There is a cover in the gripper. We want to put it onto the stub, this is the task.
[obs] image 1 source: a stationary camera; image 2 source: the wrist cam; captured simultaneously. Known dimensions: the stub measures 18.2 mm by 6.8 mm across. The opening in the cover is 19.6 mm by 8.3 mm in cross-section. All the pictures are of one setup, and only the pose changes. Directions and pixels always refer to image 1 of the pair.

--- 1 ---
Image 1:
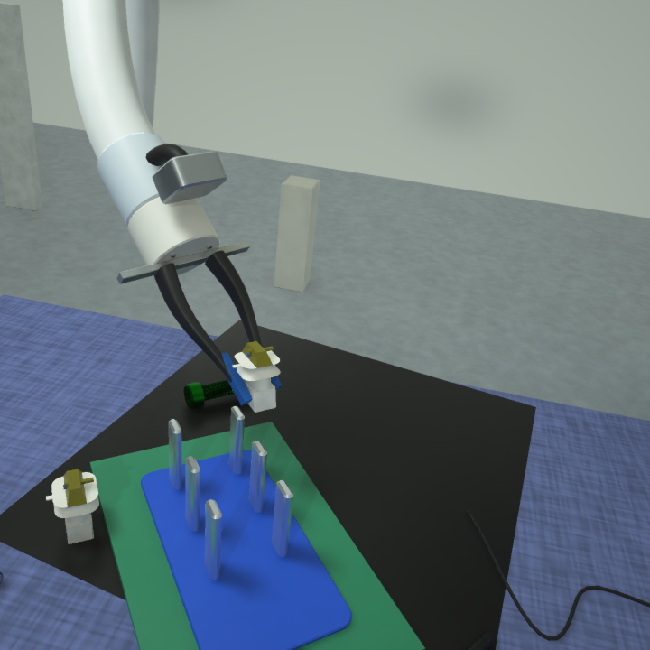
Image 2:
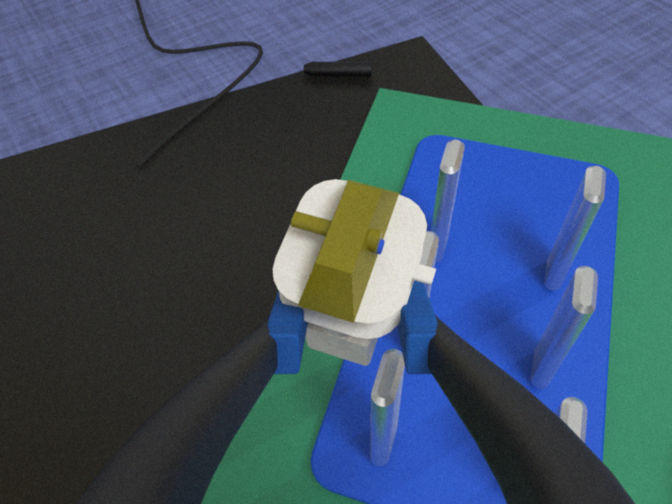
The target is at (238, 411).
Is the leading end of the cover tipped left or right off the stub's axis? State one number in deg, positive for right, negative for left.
6
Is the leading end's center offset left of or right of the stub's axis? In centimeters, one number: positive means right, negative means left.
1.63
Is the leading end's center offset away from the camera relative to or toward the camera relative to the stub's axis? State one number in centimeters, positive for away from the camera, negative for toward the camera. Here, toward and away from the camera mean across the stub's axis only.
-0.43
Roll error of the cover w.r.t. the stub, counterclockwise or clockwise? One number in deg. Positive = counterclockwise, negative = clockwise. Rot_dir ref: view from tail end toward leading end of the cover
-2
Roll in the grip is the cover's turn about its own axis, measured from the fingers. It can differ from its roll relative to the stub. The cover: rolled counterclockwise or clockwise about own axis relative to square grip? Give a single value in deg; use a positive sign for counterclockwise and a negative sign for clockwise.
-19
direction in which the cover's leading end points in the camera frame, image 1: [0.00, 0.93, 0.37]

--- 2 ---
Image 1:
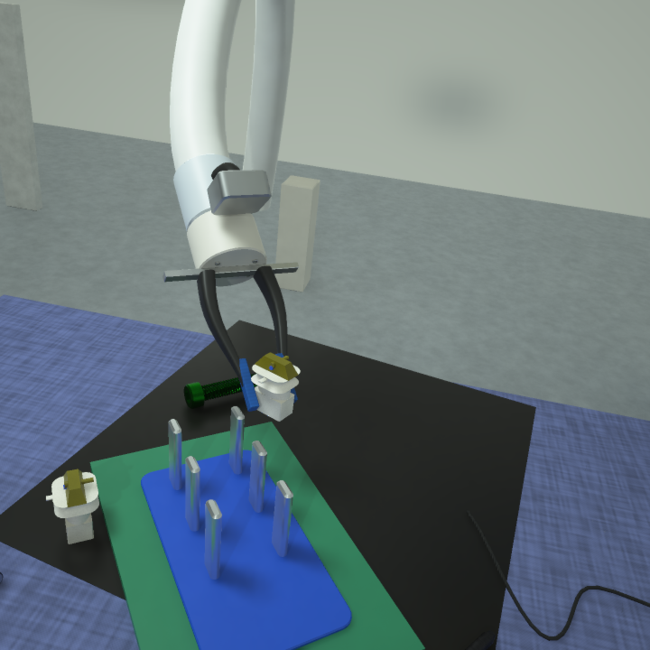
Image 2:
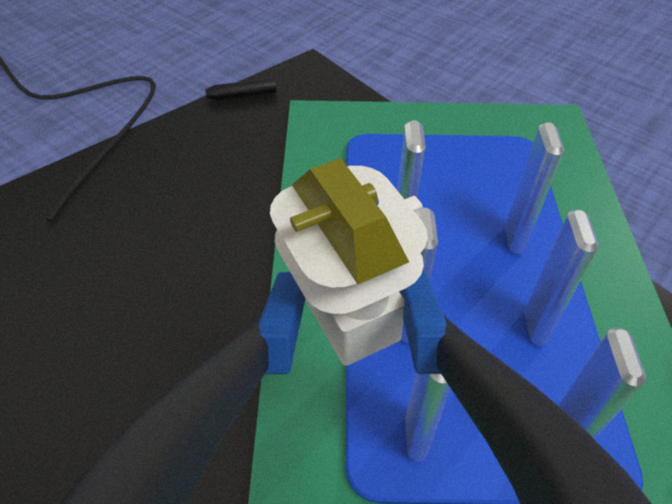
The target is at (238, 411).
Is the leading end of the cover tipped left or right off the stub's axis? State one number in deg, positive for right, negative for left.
-1
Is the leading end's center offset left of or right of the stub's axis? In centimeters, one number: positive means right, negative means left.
2.69
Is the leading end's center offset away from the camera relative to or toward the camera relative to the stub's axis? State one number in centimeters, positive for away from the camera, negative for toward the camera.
0.11
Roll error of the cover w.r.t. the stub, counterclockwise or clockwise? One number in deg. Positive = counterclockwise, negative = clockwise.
28
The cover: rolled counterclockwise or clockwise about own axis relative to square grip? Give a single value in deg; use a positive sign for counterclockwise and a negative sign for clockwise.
28
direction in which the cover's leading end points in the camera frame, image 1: [-0.13, 0.89, 0.44]
